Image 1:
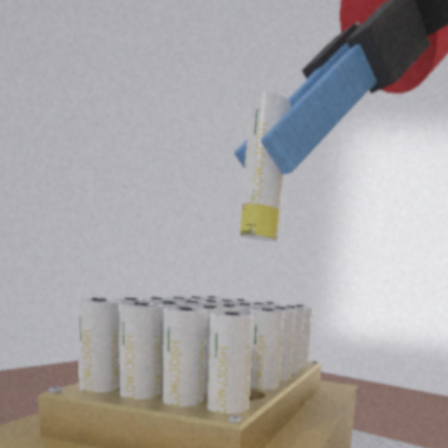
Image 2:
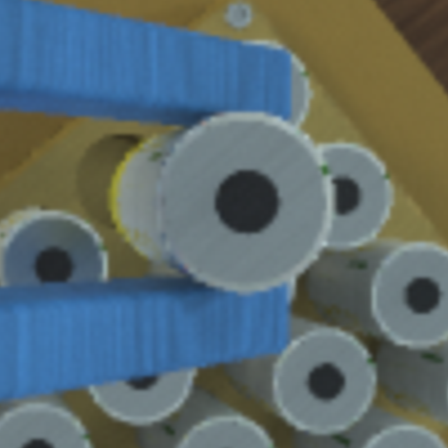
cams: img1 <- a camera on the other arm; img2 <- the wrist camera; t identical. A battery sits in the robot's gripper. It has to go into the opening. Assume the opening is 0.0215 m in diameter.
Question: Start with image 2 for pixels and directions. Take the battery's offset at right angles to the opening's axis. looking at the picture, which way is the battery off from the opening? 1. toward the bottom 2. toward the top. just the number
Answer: 1

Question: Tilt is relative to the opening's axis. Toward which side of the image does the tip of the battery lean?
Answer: Right

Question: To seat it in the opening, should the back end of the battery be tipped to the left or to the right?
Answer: right

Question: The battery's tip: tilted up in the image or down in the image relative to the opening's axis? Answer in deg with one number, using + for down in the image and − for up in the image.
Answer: 0

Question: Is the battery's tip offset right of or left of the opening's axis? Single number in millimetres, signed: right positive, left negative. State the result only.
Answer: -3.8
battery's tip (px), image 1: [258, 238]
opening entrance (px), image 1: [247, 394]
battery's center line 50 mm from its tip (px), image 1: [267, 141]
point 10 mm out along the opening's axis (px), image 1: [248, 378]
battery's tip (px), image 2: [173, 198]
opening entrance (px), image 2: [123, 181]
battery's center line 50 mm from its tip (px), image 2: [220, 200]
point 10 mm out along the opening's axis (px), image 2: [129, 180]
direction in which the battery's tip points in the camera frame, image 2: [-0.12, 0.01, 0.99]
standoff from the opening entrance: 88.8 mm
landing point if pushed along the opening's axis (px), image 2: [106, 198]
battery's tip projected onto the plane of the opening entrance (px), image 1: [250, 392]
